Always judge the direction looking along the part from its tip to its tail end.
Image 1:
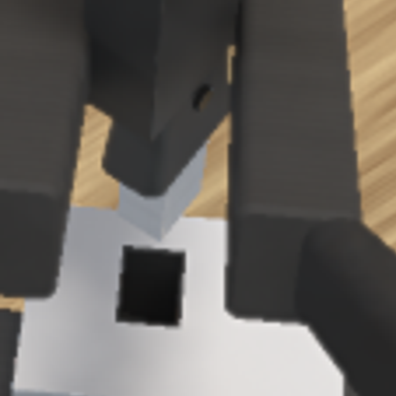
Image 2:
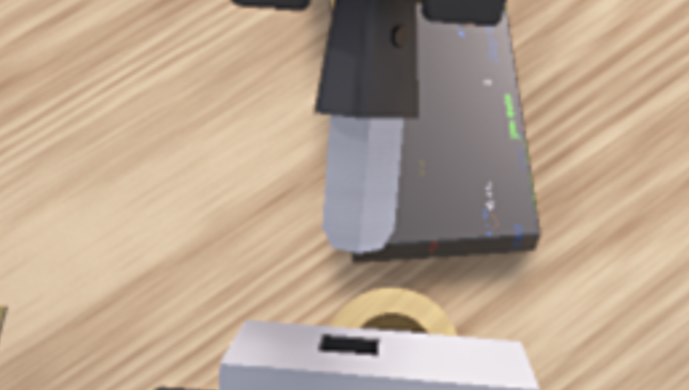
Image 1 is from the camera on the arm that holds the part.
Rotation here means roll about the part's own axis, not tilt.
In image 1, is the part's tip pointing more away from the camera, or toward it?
Away
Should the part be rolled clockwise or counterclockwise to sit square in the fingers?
Clockwise
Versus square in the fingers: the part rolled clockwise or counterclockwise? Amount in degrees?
30° counterclockwise
